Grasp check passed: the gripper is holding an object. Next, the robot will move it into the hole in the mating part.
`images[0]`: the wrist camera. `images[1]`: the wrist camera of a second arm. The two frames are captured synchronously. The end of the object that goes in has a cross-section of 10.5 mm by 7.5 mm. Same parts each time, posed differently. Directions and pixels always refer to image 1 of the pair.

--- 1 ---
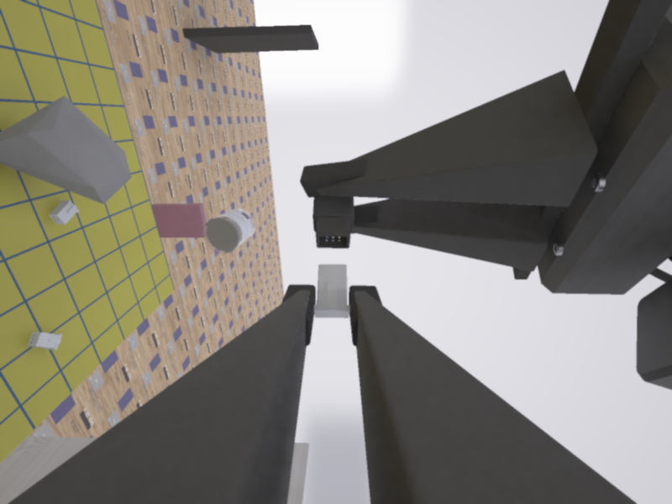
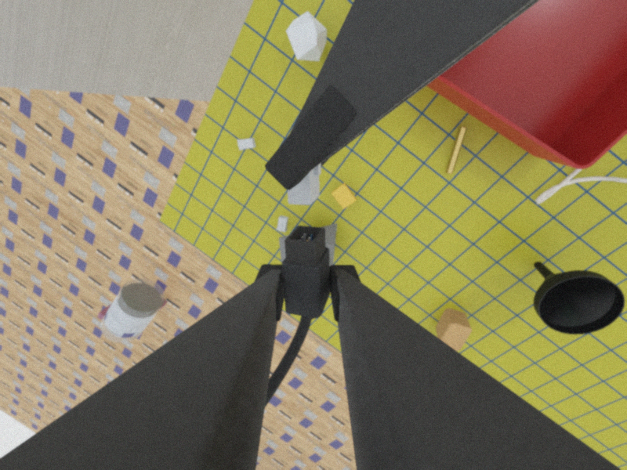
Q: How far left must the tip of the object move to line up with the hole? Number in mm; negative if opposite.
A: 0.0
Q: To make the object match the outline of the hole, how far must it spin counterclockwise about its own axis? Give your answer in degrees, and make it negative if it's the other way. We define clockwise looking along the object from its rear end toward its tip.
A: 0
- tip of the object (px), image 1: [332, 268]
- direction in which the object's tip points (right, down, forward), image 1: [0.01, -0.87, 0.50]

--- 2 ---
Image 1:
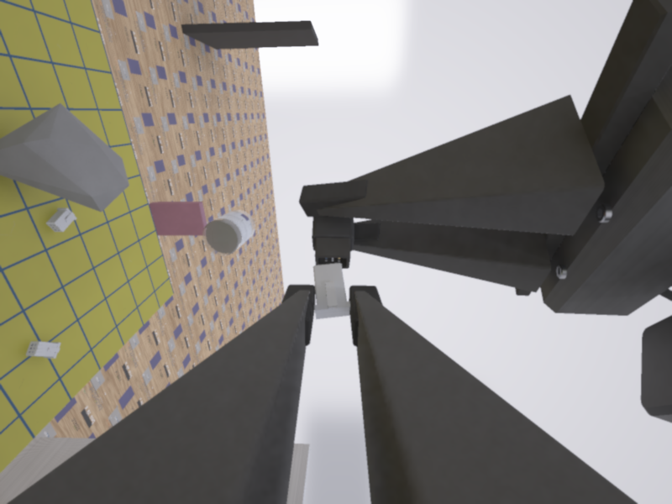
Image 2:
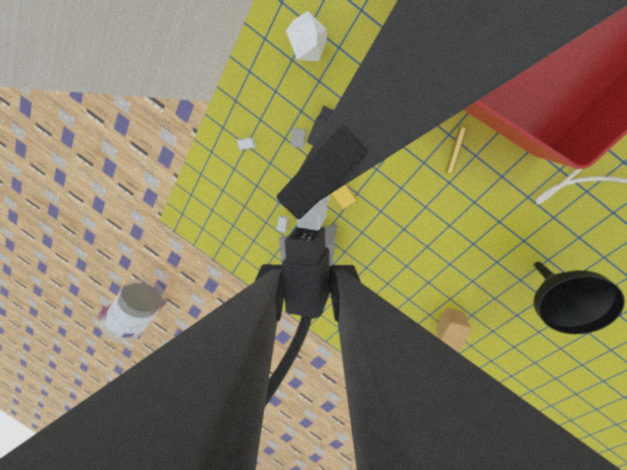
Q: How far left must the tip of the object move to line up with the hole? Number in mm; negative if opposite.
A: -2.0
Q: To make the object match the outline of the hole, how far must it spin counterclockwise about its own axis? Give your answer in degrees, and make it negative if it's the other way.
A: 0
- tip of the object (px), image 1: [327, 269]
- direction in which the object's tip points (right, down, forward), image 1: [-0.12, -0.82, 0.55]
